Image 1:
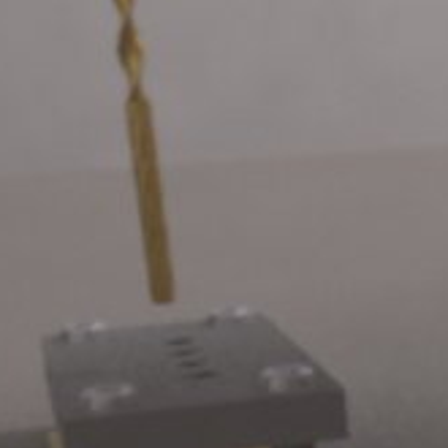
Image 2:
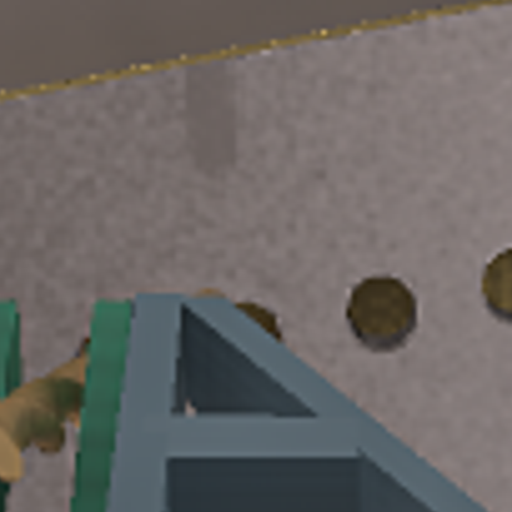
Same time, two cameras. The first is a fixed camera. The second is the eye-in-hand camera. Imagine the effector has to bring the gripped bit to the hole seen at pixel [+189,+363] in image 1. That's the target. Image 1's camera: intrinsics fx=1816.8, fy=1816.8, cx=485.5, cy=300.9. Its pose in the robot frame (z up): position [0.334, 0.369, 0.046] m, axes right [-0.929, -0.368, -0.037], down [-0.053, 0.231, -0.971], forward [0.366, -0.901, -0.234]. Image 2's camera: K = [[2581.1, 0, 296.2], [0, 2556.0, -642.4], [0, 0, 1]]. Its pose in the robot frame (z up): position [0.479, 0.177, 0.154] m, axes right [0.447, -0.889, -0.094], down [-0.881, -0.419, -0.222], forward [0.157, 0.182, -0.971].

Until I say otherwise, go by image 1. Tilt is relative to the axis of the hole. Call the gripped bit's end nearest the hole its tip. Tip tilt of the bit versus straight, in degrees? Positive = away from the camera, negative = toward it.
+6°
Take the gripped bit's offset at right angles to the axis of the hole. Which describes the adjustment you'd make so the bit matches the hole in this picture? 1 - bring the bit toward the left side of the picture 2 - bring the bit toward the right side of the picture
2
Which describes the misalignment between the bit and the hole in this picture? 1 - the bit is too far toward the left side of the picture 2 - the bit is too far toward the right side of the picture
1
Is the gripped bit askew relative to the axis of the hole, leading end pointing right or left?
right
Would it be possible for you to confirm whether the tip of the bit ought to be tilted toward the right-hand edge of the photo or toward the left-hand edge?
It ought to be tilted toward the left-hand edge.
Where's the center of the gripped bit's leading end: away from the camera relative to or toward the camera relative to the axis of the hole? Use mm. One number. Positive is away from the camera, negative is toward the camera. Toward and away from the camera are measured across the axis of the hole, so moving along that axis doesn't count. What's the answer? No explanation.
-2
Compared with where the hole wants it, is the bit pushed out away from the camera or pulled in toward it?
Pulled in
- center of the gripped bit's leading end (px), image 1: (164, 301)
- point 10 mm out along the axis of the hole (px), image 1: (182, 282)
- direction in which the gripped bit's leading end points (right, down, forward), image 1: [0.08, 0.96, 0.26]
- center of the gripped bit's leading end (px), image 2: (209, 316)
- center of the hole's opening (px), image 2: (245, 338)
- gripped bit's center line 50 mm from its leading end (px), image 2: (22, 429)
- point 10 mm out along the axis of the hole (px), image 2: (240, 362)
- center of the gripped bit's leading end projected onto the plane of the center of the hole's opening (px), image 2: (215, 299)
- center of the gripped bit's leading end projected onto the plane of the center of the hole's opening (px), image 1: (169, 367)
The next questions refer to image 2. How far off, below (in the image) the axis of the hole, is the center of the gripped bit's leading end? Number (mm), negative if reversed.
-2
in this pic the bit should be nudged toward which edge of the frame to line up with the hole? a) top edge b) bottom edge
b
